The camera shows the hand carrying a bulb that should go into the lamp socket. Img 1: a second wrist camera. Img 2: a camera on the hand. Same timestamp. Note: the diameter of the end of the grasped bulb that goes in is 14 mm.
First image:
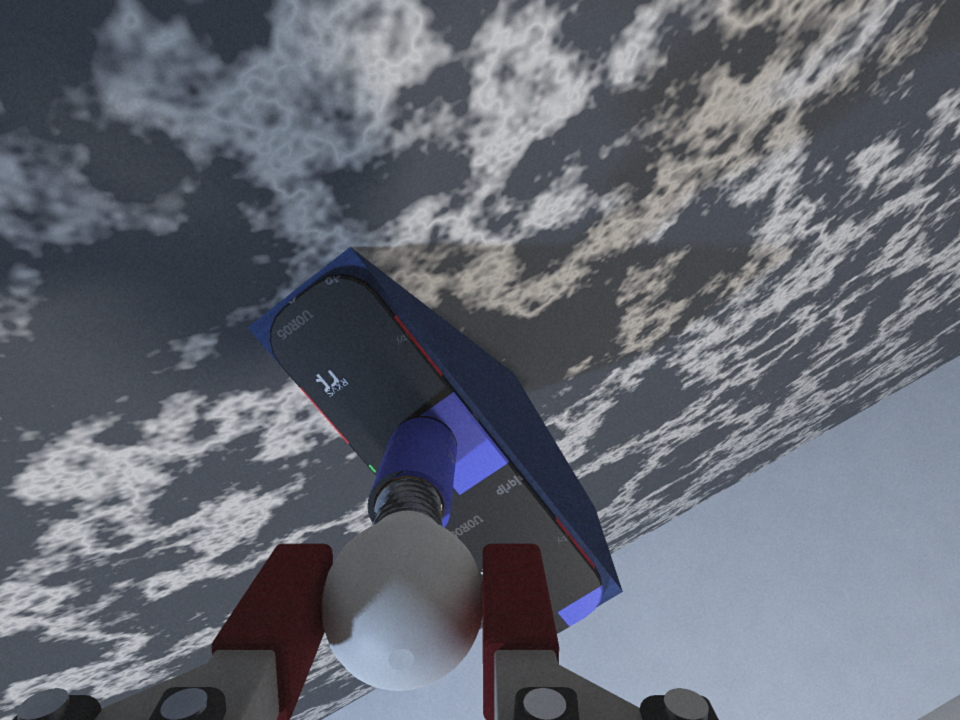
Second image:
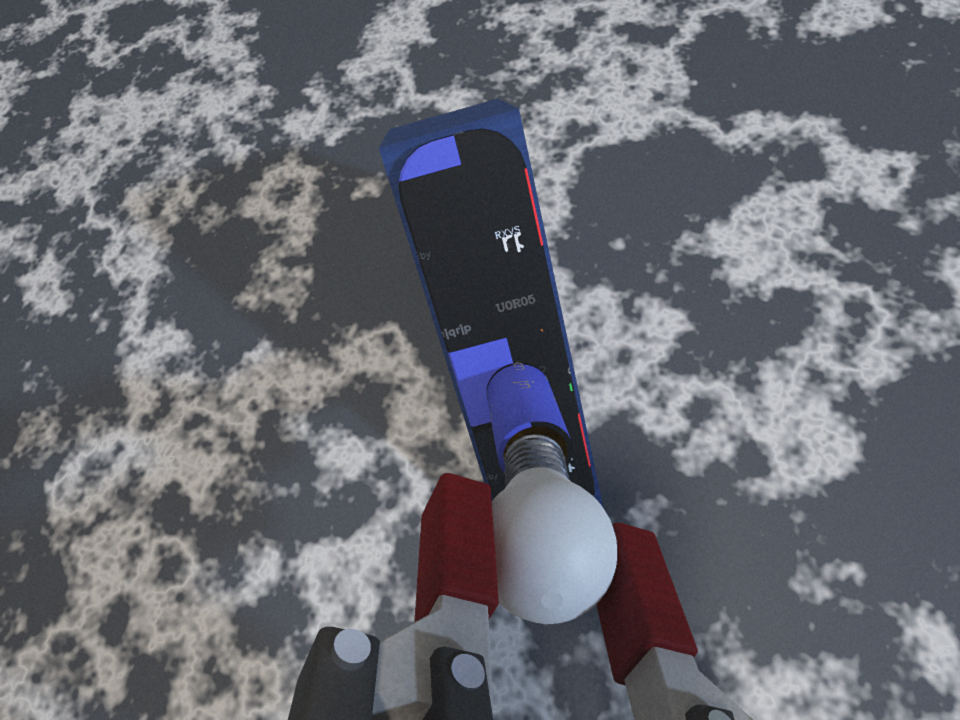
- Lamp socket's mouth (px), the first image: [409, 508]
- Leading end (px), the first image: [408, 506]
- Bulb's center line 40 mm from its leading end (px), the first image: [401, 645]
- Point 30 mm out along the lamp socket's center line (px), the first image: [386, 602]
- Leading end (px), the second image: [534, 458]
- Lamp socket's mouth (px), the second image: [535, 453]
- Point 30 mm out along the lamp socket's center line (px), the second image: [561, 545]
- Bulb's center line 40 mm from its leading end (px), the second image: [550, 587]
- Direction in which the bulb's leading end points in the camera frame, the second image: [0.01, -0.40, 0.92]
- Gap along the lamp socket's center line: 1 mm
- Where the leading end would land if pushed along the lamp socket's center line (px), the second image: [533, 456]
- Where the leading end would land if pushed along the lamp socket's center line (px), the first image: [409, 504]
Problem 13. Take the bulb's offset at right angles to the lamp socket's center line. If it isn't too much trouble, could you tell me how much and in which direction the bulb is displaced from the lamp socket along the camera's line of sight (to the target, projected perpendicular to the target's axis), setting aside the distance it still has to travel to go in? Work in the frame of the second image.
1 mm away from the camera
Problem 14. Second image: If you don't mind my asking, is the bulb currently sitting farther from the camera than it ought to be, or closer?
farther
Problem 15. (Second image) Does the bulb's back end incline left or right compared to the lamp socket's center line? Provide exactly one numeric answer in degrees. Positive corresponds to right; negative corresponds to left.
-4.5
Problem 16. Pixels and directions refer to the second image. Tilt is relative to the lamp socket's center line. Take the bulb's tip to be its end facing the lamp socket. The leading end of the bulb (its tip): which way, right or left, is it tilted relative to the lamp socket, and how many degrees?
Right, 4.5°
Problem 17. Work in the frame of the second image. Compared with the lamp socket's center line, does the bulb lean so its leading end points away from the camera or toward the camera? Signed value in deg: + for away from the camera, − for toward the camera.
3.3
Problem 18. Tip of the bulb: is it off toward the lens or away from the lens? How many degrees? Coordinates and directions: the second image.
Away from the lens, 3.3°
